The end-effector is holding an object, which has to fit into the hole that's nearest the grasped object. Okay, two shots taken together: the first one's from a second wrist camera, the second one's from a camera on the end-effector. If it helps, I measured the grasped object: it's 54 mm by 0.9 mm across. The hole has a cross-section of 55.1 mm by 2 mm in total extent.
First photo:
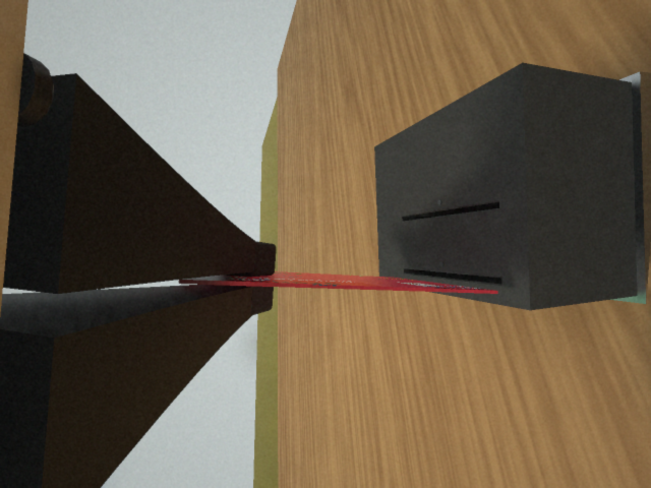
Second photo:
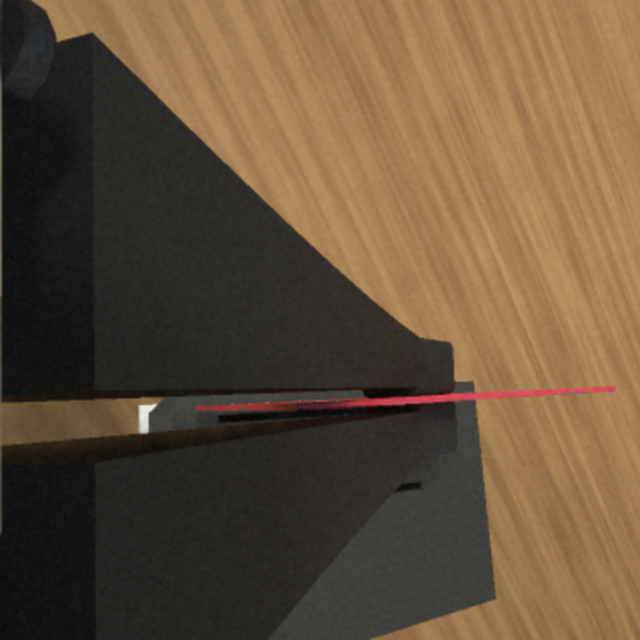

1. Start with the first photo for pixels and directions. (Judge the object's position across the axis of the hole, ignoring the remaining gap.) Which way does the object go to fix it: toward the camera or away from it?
Away from the camera, 6 mm.
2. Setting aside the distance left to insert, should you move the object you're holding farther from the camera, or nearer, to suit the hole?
Farther
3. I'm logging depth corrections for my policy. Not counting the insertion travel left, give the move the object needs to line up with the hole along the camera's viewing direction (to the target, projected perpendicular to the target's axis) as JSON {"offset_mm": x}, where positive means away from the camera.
{"offset_mm": 6}
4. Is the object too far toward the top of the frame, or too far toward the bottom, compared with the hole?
Too far toward the bottom
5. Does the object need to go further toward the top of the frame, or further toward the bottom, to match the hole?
Further toward the top
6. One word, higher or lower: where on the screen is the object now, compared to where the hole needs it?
lower
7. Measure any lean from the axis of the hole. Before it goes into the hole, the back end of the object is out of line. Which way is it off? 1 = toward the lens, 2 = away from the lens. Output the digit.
1
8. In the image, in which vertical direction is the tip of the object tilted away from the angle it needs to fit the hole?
Down
